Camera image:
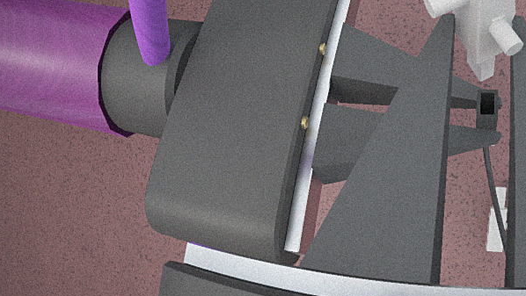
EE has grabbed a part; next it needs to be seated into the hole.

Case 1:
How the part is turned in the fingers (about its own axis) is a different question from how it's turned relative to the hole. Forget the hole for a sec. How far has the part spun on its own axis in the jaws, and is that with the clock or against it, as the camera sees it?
32 degrees against the clock
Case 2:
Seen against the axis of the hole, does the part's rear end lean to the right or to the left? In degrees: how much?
right, 1 deg
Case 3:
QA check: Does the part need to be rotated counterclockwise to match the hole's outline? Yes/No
No
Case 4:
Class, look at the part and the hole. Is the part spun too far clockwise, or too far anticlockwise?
anticlockwise
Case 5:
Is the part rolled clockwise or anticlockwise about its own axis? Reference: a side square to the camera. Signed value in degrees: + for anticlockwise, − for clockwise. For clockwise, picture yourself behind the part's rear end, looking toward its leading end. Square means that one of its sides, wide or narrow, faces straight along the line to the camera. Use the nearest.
+33
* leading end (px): x=479, y=68
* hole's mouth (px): x=487, y=103
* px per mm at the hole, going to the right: 2.5
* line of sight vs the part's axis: 30 deg
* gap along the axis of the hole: 28.0 mm
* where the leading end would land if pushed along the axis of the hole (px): x=478, y=103
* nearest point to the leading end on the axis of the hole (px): x=490, y=68
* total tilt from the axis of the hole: 1 deg
